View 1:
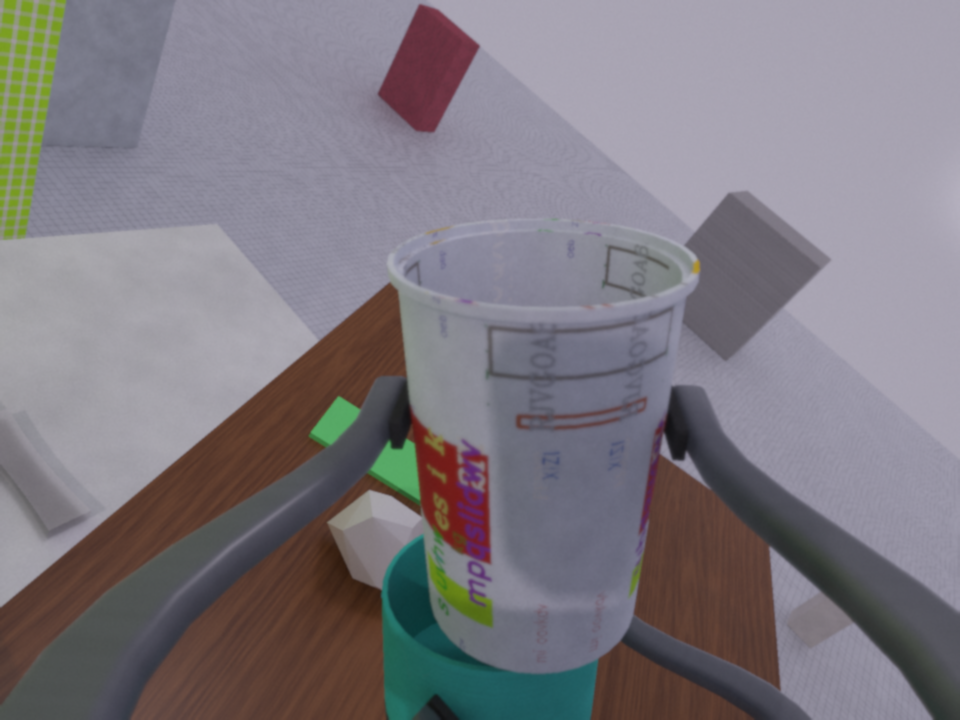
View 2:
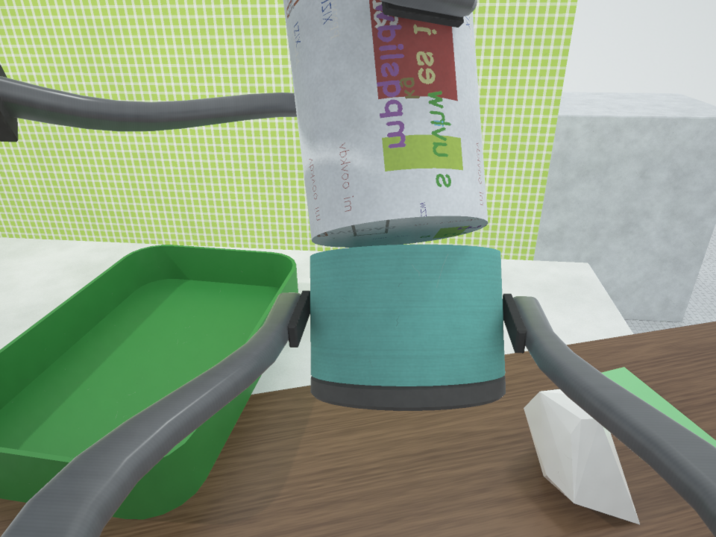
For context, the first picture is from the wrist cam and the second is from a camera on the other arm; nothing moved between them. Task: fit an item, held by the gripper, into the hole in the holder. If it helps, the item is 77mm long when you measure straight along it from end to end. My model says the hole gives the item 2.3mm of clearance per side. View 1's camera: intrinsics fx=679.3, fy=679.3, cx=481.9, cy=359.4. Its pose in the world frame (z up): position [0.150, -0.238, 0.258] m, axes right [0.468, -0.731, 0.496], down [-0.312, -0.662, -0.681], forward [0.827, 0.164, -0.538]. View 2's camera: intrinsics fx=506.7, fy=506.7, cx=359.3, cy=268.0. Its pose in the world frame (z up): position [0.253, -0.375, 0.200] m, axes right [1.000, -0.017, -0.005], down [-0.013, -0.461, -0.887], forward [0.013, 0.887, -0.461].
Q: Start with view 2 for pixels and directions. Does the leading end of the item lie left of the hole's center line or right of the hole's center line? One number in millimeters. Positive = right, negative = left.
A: -1

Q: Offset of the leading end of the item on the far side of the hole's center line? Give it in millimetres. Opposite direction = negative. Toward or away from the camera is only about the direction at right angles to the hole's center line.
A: -11

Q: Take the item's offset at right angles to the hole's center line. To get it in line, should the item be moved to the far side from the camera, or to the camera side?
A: To the far side from the camera, 11 mm.

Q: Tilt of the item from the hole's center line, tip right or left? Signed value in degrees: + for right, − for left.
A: 4
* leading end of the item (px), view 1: (531, 588)
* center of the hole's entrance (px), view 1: (493, 583)
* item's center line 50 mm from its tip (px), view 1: (537, 390)
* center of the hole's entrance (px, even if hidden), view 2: (403, 256)
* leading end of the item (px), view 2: (398, 234)
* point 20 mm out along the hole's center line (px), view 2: (402, 185)
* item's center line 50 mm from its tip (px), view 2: (380, 49)
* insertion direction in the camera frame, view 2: [0.01, 1.00, -0.08]
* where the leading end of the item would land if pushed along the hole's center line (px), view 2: (399, 252)
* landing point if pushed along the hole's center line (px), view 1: (530, 605)

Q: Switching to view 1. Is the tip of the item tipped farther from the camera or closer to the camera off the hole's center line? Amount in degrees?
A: farther, 4°

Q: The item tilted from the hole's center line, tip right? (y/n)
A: yes

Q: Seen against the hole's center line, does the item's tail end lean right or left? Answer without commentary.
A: left
